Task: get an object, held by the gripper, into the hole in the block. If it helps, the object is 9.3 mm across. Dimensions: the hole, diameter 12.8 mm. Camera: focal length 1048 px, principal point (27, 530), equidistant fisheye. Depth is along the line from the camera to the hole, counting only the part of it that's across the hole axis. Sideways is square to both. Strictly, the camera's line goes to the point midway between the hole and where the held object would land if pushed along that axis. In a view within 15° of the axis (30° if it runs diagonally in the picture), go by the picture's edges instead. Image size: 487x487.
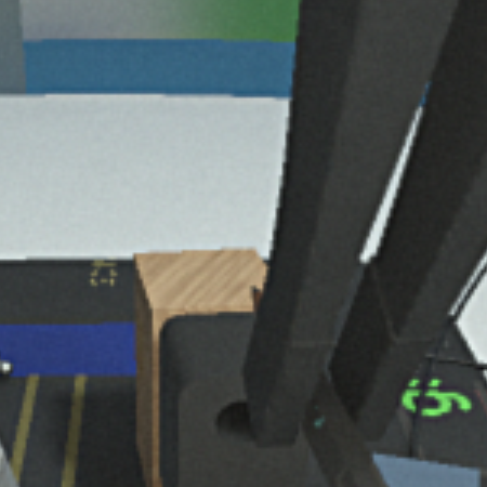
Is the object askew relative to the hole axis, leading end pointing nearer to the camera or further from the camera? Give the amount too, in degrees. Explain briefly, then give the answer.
Leading end at (252, 287)
50 mm back along its center line: (313, 399)
If it were straight, that would be at (313, 401)
The difference has a component of 1.7 px nearer to the camera
At about 4.79 px/mm, that's 1.7 / 4.79 = 0.4 mm
Its back end leans asin(0.4 / 50) = 0° that way
=> 0°

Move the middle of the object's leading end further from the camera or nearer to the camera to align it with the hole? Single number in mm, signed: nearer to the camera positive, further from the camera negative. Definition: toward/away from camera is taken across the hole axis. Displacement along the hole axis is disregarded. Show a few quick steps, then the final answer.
Leading end at (252, 287), hole at (240, 423)
Gap along the axis ≈ 14.7 mm
Pushed straight in, it lands at (238, 261)
Its miss has a component of 147.7 px nearer to the camera
Scale that way ≈ 3.69 px/mm
Offset = 147.7 / 3.69 = 40.0 mm
=> -40.0
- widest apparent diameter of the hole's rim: 51 px
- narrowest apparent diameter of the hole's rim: 43 px
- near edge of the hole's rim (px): (231, 403)
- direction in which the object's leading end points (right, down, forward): [-0.03, -0.59, 0.81]
